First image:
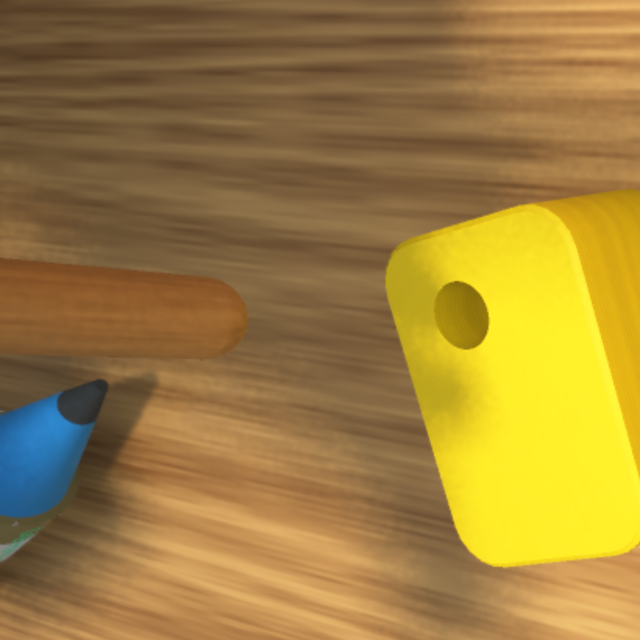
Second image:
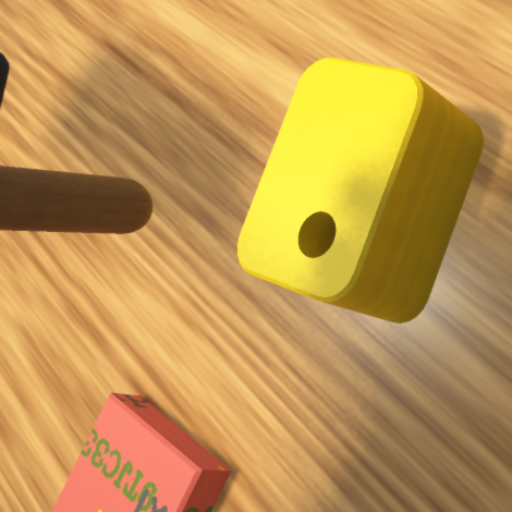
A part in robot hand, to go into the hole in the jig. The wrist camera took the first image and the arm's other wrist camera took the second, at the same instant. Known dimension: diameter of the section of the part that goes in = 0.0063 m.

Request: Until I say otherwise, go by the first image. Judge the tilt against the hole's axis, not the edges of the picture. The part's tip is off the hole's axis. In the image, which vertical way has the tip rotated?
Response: Down
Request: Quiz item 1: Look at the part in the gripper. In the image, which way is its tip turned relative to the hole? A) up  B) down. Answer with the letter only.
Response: B
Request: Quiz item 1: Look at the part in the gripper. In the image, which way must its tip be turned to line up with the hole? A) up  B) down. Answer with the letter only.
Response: A
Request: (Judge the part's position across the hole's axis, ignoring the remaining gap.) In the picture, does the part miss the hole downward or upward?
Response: It misses upward in the picture.
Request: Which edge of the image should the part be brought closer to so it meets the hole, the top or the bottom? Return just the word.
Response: bottom
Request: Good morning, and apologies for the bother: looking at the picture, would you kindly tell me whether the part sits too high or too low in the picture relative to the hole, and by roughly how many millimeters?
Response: Too high, by 4.2 mm
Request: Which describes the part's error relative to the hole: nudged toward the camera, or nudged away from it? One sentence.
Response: It's nudged toward the camera.
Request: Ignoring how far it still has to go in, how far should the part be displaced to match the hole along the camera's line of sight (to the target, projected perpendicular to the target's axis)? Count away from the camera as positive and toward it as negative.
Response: +1.0 mm
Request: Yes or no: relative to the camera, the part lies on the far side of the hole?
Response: No
